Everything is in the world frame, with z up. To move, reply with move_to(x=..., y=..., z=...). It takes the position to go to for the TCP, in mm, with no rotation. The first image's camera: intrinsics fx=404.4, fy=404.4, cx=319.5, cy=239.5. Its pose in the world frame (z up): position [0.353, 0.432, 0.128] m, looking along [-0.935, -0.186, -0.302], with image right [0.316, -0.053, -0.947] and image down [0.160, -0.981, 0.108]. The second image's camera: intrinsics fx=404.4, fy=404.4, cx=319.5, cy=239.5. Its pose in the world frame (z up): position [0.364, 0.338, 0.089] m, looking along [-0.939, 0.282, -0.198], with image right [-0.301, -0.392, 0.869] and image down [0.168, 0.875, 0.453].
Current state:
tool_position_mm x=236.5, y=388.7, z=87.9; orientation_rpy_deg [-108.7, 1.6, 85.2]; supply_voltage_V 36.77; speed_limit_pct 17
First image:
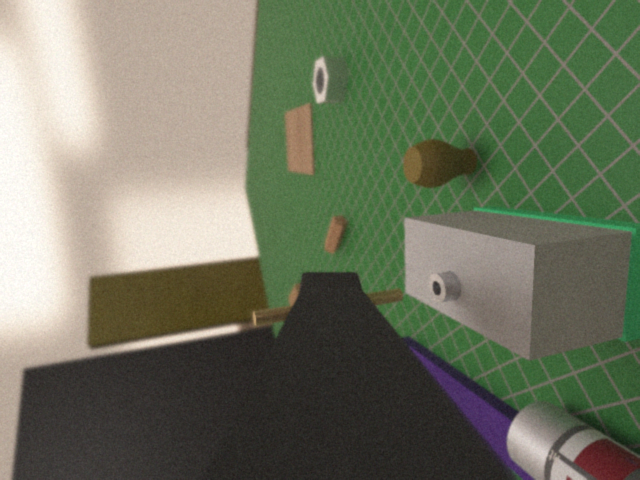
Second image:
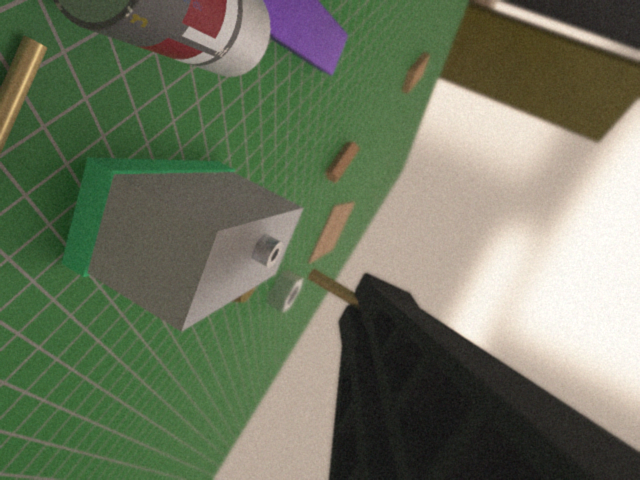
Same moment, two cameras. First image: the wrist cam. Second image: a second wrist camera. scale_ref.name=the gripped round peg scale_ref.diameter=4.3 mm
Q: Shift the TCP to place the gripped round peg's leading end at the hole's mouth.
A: move_to(x=236.7, y=388.9, z=73.7)
